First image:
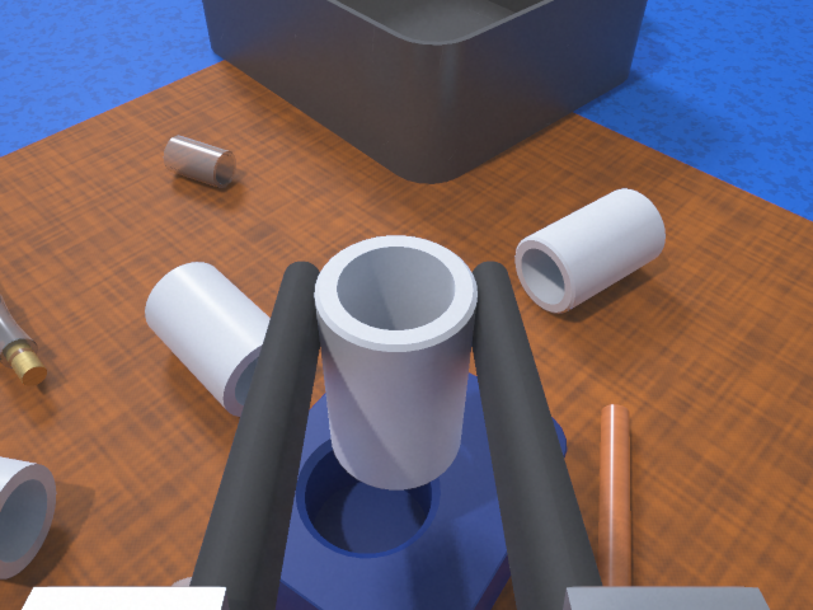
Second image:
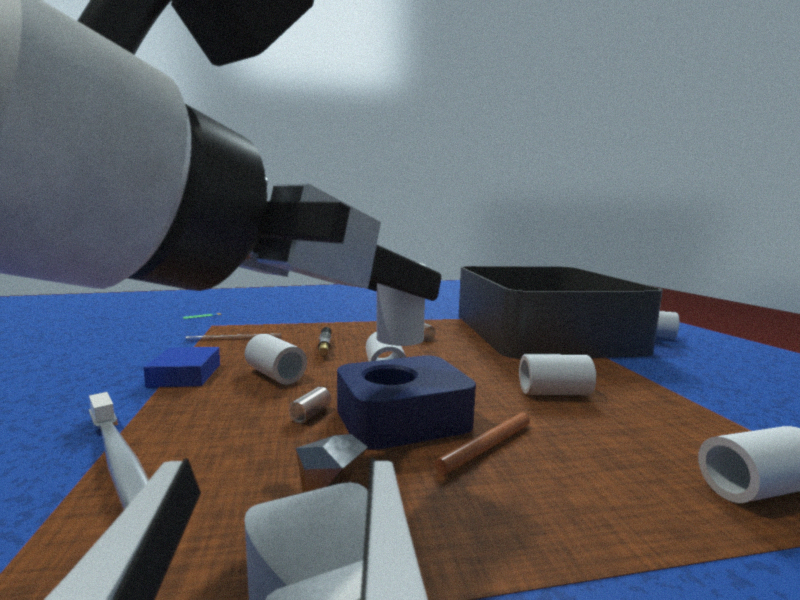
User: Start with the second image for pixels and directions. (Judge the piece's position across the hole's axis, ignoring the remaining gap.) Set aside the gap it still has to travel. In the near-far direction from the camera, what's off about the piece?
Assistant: It's too near the camera.

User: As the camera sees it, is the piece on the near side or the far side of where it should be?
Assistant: the near side

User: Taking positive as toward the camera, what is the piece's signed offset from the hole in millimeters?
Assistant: +3 mm

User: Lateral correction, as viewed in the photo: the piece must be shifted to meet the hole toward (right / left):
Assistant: Left

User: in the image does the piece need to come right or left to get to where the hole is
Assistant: left

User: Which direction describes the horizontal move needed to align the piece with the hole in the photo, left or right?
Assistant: Left
